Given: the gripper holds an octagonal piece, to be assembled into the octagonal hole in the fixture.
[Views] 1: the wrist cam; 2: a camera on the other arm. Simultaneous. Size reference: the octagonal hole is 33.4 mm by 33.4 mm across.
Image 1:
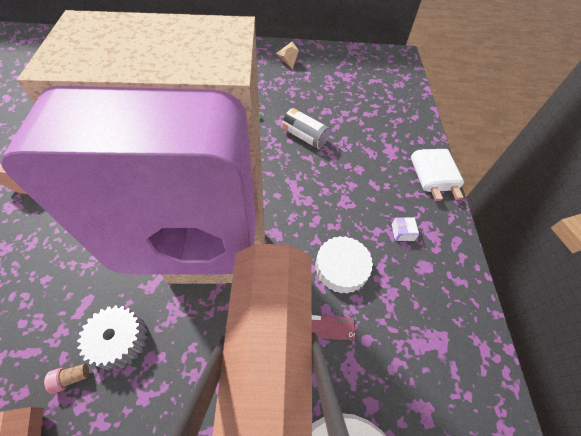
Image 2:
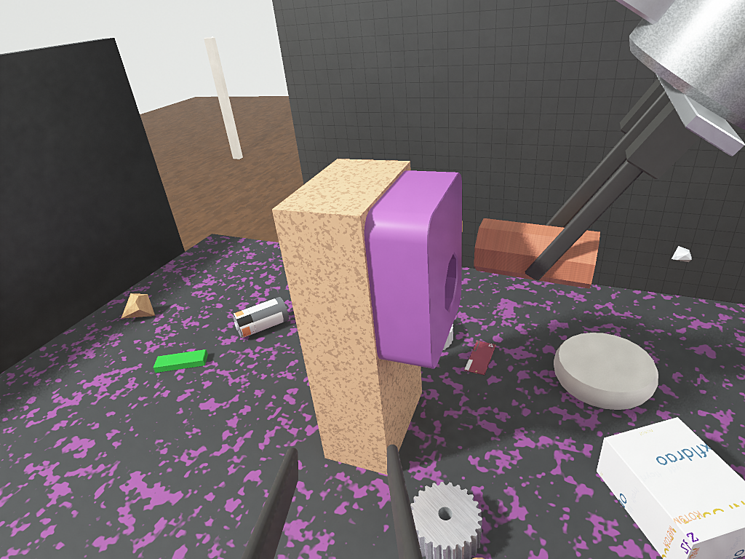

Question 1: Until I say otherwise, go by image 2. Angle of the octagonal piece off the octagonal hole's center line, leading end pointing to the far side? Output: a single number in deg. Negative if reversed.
+2
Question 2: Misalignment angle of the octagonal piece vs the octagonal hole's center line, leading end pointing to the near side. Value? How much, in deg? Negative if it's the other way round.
-2
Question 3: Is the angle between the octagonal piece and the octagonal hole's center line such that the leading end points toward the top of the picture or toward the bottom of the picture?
up
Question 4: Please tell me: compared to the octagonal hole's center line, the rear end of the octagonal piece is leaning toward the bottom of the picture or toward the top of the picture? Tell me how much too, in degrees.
3° down
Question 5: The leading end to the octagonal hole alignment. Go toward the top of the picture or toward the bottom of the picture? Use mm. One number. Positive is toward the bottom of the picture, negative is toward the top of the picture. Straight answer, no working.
+25.8
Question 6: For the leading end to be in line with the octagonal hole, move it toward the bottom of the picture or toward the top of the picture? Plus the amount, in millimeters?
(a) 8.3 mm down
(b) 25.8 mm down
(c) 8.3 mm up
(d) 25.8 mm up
b
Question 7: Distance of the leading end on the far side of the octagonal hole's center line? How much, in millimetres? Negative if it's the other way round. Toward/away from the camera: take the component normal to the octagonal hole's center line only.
+32.2
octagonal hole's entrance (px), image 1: [188, 247]
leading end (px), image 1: [273, 260]
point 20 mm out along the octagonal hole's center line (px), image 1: [181, 287]
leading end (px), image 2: [480, 244]
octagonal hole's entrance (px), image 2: [451, 282]
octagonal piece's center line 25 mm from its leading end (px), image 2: [518, 250]
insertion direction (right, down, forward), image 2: [-0.93, -0.11, 0.35]
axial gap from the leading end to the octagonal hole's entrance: 9.9 mm
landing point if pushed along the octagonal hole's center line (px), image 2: [465, 243]
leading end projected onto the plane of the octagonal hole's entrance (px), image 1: [274, 241]
